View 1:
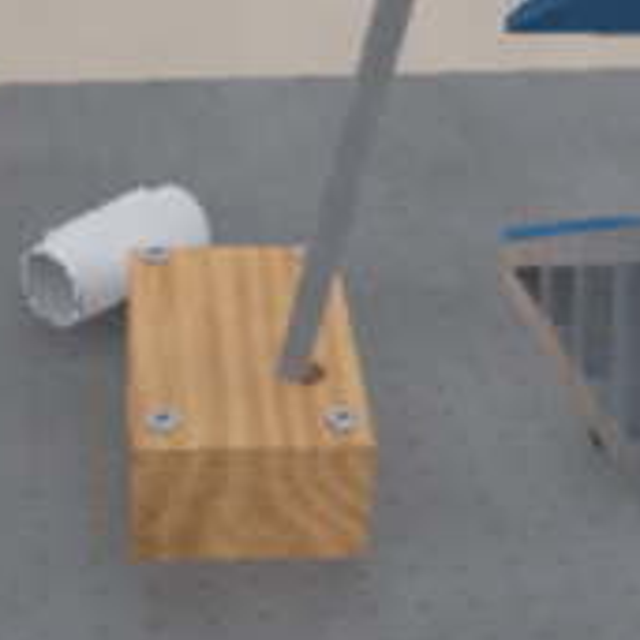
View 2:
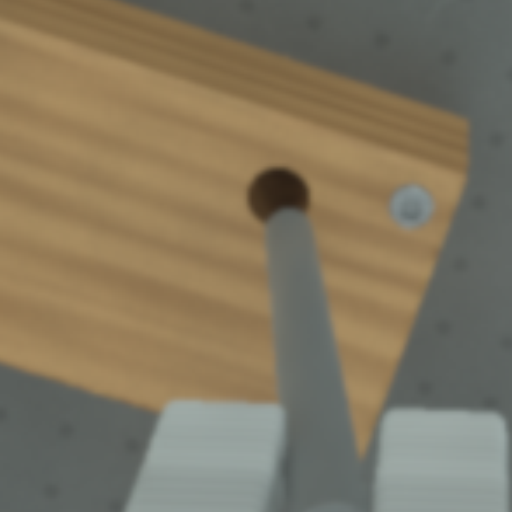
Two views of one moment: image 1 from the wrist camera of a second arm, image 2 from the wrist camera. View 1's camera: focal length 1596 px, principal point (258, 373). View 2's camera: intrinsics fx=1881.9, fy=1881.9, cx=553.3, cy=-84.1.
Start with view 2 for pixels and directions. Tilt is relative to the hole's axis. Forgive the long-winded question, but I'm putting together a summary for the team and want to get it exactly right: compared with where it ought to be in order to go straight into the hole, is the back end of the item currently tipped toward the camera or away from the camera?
Toward

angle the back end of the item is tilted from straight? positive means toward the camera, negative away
+9°

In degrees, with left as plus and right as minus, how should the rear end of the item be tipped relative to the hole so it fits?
+5°

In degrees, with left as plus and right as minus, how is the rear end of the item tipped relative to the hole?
-5°

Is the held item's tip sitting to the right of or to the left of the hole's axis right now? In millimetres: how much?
right, 2.4 mm

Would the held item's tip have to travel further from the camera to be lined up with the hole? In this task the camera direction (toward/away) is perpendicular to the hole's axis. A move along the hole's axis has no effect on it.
no

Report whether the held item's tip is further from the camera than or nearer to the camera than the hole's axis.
further
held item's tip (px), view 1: (290, 372)
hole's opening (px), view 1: (306, 372)
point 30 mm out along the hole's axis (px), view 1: (316, 230)
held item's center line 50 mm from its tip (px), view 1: (356, 137)
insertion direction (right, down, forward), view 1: [-0.04, 0.82, 0.57]
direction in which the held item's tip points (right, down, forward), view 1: [-0.20, 0.77, 0.61]
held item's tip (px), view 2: (288, 232)
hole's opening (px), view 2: (278, 197)
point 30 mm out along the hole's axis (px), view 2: (251, 285)
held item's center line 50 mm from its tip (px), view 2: (304, 343)
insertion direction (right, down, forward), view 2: [-0.04, -0.17, 0.98]
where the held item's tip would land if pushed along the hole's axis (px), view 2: (290, 227)
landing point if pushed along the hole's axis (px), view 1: (290, 380)
